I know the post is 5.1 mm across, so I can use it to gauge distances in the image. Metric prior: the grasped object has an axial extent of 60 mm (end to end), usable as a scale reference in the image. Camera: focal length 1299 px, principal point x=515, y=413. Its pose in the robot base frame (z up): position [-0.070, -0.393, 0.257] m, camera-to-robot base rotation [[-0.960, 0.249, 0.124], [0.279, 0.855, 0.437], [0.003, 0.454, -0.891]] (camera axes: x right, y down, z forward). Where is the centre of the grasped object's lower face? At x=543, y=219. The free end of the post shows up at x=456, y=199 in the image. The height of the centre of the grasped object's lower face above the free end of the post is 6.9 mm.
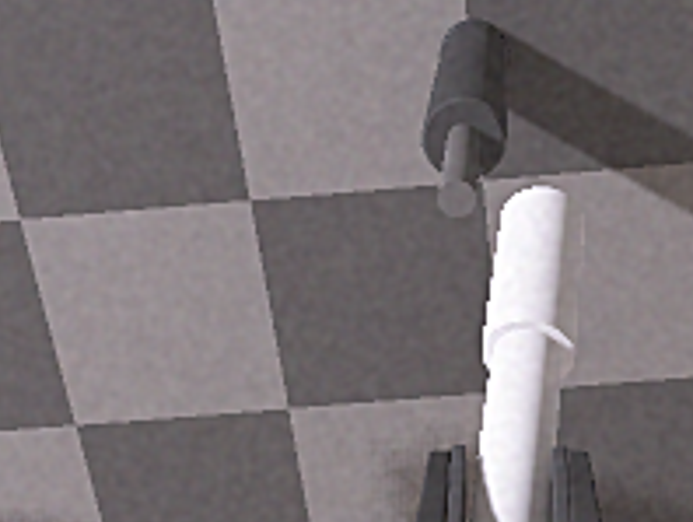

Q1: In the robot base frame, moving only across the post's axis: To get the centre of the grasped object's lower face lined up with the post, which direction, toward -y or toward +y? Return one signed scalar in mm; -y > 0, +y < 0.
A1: +3.6
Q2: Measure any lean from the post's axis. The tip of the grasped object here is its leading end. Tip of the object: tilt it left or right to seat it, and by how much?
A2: Left by 4.4°
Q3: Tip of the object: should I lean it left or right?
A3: Left.
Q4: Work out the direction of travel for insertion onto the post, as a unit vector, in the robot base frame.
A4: [0.00, 0.00, -1.00]
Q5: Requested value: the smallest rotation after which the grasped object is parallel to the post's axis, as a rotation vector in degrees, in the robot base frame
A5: [18, -11, 0]
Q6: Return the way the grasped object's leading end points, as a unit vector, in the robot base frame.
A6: [-0.18, -0.31, -0.93]
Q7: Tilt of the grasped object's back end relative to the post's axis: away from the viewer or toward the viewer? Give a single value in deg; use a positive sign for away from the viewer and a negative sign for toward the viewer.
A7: +20.4
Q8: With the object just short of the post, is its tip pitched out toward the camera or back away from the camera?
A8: Out toward the camera
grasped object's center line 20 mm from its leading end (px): x=531, y=328
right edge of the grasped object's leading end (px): x=585, y=223
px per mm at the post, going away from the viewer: 7.4
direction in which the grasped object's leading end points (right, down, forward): [0.09, -0.73, 0.68]
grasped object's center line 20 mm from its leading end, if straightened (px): x=547, y=276
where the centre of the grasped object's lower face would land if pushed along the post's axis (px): x=542, y=202
